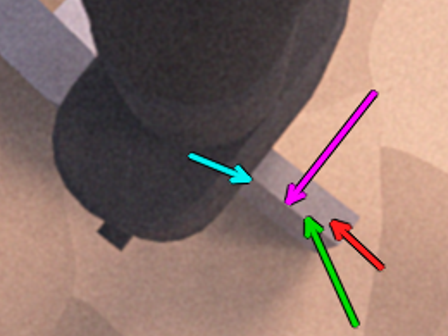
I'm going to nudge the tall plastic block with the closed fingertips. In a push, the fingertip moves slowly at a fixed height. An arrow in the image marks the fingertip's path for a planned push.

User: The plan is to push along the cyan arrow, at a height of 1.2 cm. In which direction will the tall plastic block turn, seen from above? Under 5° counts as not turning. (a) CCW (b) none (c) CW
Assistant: b
